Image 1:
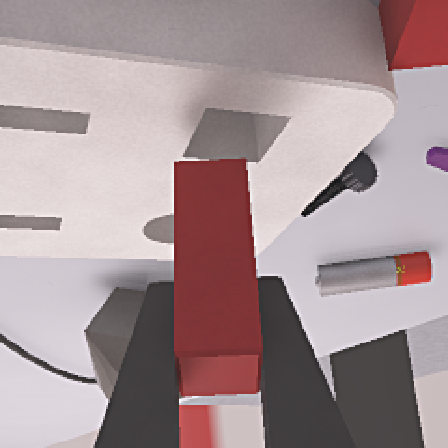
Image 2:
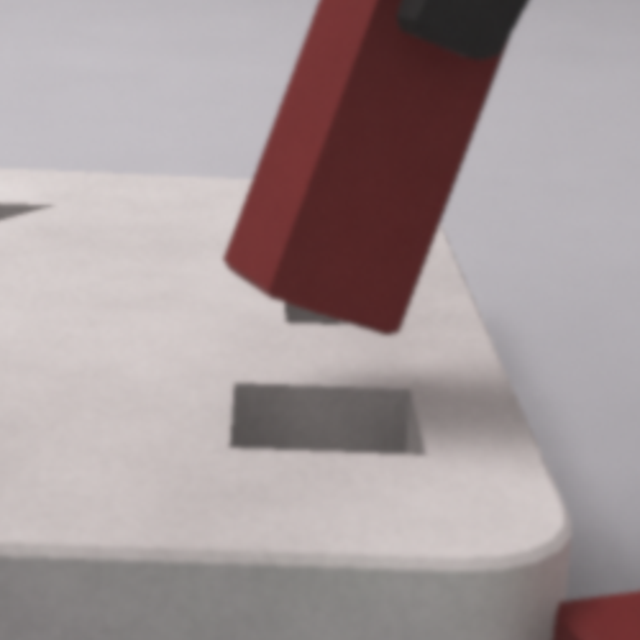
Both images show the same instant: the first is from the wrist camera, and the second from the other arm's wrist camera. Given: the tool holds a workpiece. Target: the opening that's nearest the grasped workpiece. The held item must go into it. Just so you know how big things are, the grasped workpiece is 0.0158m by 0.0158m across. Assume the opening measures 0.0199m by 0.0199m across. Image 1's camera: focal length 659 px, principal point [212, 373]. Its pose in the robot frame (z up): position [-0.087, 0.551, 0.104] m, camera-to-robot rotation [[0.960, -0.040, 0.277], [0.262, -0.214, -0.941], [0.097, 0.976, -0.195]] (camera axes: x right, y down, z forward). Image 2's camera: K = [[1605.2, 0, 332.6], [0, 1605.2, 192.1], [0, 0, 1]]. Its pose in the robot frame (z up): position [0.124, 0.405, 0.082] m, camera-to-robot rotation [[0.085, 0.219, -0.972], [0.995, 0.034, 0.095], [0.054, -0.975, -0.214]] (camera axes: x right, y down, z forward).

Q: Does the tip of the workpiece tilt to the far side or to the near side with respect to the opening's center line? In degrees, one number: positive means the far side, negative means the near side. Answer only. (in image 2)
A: -11
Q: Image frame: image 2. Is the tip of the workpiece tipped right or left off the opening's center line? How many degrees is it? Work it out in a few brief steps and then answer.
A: Tip at [306, 302]
20 mm back along its center line: [370, 130]
If it were straight, that would be at [315, 122]
The difference has a component of 55.4 px right
At about 9.28 px/mm, that's 55.4 / 9.28 = 6.0 mm
Its rear end leans asin(6.0 / 20) = 17° that way, so its tip points left
Answer: Left, 17 deg
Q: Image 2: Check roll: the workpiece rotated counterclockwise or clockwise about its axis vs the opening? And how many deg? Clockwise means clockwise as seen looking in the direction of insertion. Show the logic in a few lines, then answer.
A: Across its tip, its midline runs from [248, 283] to [361, 320]
Matched to the opening, that would run from [245, 280] to [366, 324]
So it's rolled about 18° counterclockwise
Answer: Counterclockwise, 18 deg
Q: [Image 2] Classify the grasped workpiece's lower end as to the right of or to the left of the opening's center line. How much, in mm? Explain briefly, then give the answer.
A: Tip at [306, 302], opening at [325, 417]
Gap along the axis ≈ 10.9 mm
Pushed straight in, it lands at [301, 396]
Its miss has a component of 24.8 px left
Scale that way ≈ 9.18 px/mm
Offset = 24.8 / 9.18 = 2.7 mm
Answer: Left, 2.7 mm
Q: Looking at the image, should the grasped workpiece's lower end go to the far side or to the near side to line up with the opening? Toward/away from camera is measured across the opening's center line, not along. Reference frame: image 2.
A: Near side
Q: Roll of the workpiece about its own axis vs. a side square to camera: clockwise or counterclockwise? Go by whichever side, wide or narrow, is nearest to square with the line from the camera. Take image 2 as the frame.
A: Counterclockwise
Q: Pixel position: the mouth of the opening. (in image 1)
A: [234, 137]
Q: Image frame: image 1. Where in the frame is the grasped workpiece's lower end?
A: [211, 184]
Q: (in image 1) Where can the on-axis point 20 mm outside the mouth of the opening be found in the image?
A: [244, 218]
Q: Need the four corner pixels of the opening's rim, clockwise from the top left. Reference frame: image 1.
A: [206, 107], [292, 116], [258, 163], [181, 156]
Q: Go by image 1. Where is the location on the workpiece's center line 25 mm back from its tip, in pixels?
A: [214, 269]
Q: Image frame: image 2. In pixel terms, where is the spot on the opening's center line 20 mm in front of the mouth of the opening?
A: [335, 236]
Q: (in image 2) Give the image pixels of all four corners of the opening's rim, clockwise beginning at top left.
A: [233, 382], [409, 389], [426, 455], [229, 448]
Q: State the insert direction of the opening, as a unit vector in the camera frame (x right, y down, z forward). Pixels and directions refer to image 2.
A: [-0.05, 0.98, 0.21]
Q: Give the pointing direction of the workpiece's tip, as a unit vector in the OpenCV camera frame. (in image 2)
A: [-0.35, 0.94, 0.03]
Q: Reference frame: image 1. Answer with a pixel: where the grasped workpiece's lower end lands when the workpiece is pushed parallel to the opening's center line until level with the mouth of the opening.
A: [206, 141]
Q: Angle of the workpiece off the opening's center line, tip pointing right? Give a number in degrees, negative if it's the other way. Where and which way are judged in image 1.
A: 2
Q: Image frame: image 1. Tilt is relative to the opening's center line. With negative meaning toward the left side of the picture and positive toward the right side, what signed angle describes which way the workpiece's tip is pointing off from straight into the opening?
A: +2°
